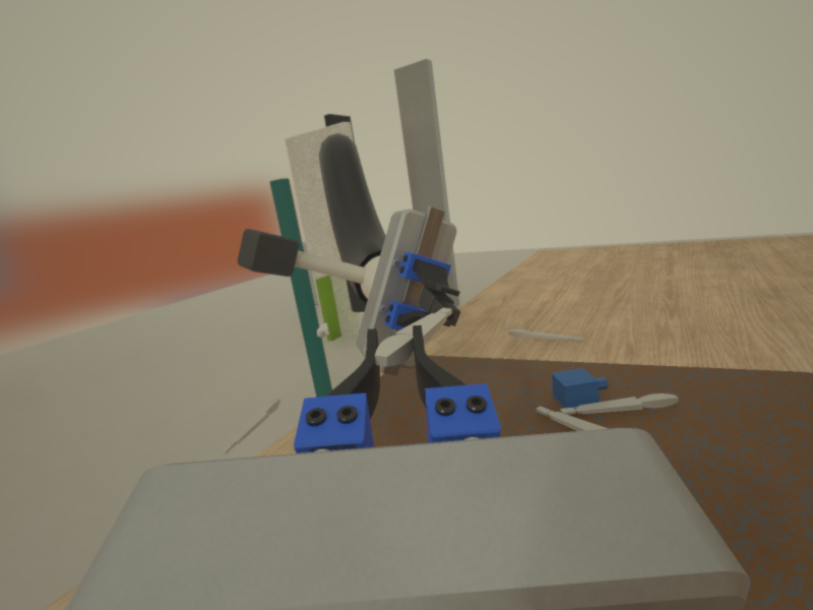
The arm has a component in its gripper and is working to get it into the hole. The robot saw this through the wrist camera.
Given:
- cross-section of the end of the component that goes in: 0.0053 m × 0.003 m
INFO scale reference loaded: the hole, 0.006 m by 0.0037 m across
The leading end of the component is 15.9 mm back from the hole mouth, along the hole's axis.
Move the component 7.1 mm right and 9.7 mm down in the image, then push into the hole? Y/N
No. Tilt the component's back end 33.7° right and 7.5° down in the image, pivoting on its tip. Roll it 18.9° clockwise, as seen from its back end. Then make that move, and push it straight in.

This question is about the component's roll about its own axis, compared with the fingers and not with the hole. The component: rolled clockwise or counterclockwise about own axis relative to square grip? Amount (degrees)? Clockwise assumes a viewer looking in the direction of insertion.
Clockwise, 5.5°

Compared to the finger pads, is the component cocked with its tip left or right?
Right

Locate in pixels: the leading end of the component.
(446, 311)

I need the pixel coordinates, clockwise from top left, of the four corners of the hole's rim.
(445, 312), (455, 314), (452, 320), (443, 318)

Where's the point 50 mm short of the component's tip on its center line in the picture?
(414, 335)

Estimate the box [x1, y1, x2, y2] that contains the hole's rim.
[443, 312, 455, 320]

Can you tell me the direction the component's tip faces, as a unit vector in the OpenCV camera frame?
[0.35, -0.18, 0.92]

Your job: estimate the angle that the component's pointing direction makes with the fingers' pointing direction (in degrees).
30.4°

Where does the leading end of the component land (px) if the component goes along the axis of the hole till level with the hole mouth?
(437, 301)

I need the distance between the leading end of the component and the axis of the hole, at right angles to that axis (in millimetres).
12.0 mm
